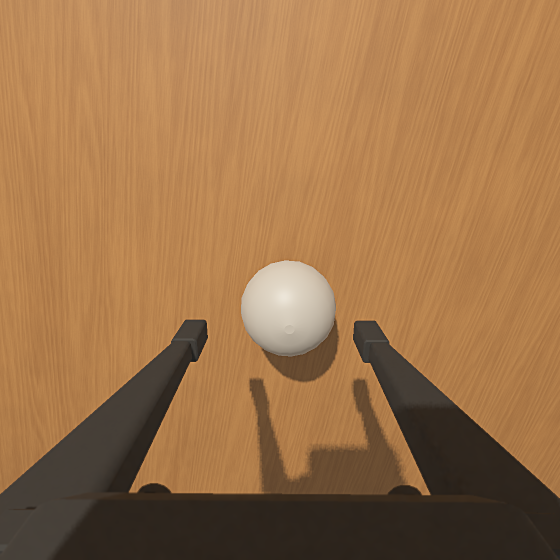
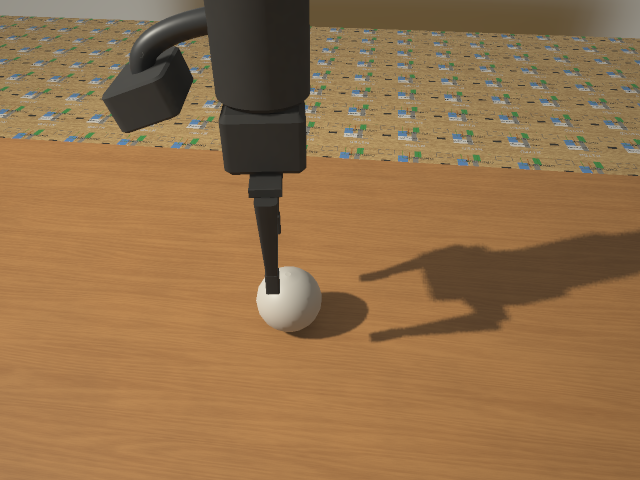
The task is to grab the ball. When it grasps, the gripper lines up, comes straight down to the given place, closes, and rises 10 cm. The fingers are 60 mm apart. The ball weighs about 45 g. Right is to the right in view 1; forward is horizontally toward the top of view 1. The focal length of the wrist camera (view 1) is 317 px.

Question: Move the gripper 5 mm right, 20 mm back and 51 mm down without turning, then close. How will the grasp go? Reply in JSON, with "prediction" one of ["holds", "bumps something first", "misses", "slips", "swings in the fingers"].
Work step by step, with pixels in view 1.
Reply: Open fingertips: [237, 320] and [339, 321]
Their height above the table: 21 mm
Way in: clear.
The fingers overlap it by 30 mm from their tips.
Width at the pads: 50 mm
Once gripped, the pads press on it about 20° from head-on.
Weight: about 45 g
Center of mass: [288, 307], 11 mm horizontally from the middle of where it's gripped
The pads can hold that.
Answer: {"prediction": "holds"}
